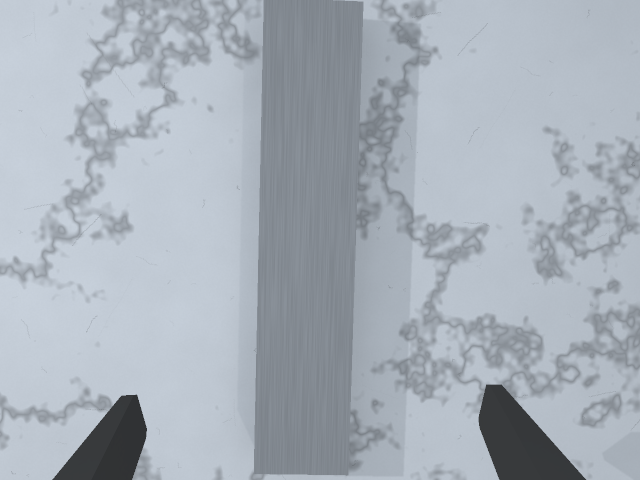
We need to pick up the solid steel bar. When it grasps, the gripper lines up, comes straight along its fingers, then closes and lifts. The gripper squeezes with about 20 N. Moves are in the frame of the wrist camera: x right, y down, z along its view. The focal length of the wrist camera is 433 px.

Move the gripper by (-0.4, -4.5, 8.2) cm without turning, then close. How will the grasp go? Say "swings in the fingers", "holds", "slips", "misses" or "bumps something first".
holds

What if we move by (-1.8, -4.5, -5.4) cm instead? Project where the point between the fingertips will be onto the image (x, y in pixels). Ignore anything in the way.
(172, 221)

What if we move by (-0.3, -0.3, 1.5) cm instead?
(302, 378)
